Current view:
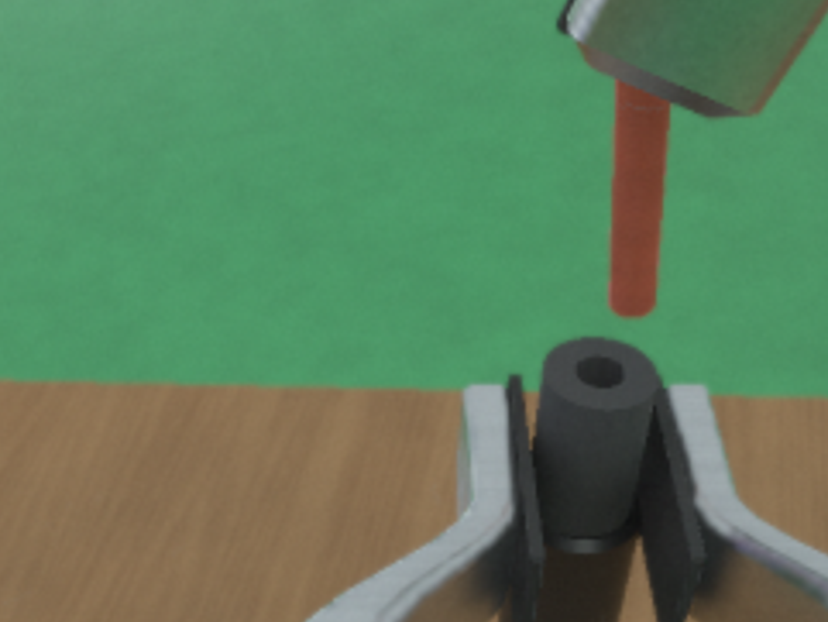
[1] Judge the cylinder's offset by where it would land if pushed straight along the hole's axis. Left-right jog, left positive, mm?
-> 2 mm
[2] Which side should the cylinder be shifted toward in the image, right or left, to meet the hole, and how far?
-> Left, 2 mm
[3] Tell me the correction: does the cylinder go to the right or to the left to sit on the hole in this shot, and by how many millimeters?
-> To the left, 2 millimeters
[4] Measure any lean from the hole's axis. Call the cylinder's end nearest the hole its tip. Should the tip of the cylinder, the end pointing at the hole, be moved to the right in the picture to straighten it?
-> No
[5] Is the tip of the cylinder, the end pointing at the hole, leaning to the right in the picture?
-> Yes
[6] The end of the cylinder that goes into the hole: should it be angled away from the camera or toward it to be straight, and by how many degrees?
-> Toward the camera, 9°
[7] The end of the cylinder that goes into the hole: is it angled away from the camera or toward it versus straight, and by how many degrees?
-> Away from the camera, 9°
